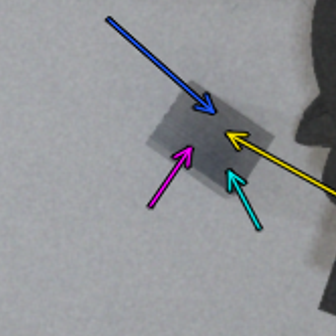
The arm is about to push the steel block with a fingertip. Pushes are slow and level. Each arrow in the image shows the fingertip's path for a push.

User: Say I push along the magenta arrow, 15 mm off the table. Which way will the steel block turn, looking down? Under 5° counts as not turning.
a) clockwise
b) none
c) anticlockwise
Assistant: a

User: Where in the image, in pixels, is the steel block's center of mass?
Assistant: [208, 140]

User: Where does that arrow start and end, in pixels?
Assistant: From [150, 206] to [190, 148]
